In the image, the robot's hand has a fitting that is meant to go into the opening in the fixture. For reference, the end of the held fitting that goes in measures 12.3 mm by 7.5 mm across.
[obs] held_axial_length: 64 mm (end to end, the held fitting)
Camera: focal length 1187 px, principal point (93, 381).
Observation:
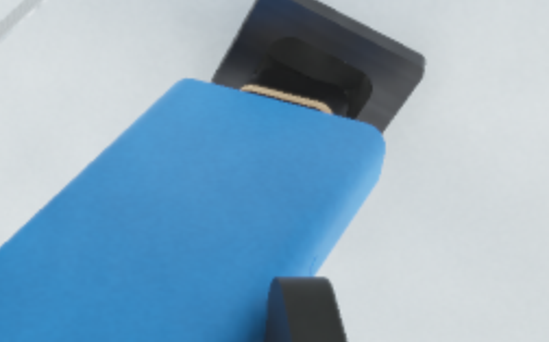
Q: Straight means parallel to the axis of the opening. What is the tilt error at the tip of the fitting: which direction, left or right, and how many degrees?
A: Right, 13°
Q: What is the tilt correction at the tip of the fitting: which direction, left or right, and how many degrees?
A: Left, 13°
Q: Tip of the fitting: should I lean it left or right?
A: Left.
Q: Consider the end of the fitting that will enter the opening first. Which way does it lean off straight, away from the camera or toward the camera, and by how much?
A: Away from the camera, 5°
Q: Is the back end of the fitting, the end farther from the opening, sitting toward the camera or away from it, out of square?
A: Toward the camera
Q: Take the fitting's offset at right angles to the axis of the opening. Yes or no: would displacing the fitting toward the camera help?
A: Yes
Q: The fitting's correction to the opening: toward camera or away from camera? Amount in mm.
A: Toward camera, 2 mm.
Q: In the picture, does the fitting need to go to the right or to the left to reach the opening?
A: It needs to go to the right.
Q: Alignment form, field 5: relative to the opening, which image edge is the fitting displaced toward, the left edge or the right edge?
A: Left edge
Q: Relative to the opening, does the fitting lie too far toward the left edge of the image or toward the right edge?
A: It lies too far toward the left edge.
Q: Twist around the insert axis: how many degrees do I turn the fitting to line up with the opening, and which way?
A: 22°, clockwise
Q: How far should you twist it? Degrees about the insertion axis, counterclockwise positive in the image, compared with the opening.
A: -22
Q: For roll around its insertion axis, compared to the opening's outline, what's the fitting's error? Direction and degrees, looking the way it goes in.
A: Counterclockwise 22°
